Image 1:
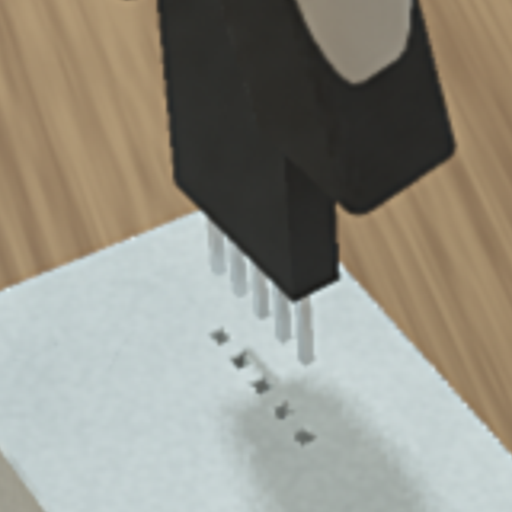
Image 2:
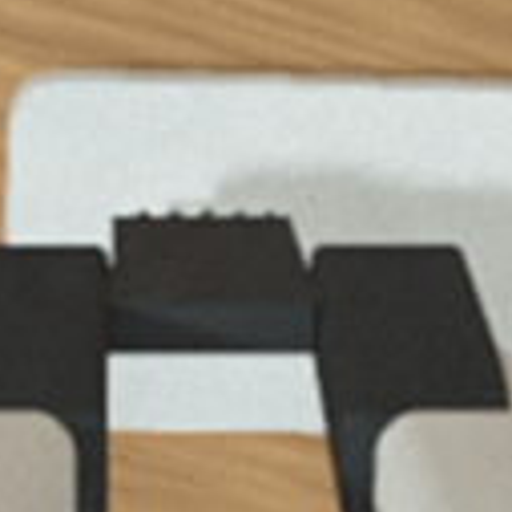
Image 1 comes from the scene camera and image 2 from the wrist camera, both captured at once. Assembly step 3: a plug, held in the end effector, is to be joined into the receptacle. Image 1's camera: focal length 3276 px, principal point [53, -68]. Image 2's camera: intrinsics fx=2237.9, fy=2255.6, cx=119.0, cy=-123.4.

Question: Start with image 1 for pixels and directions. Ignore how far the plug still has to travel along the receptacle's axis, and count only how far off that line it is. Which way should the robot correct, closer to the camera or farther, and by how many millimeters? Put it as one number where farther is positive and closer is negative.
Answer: -1.5 mm

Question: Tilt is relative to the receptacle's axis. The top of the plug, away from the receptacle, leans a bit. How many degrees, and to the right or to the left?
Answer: 5° to the left
